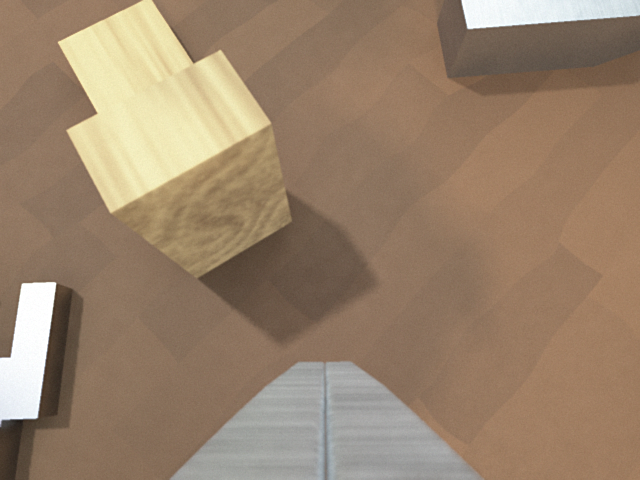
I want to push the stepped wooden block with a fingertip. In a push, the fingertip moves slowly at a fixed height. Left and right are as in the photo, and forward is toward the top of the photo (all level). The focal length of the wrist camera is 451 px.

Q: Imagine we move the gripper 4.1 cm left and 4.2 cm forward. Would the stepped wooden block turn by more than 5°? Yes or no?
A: Yes
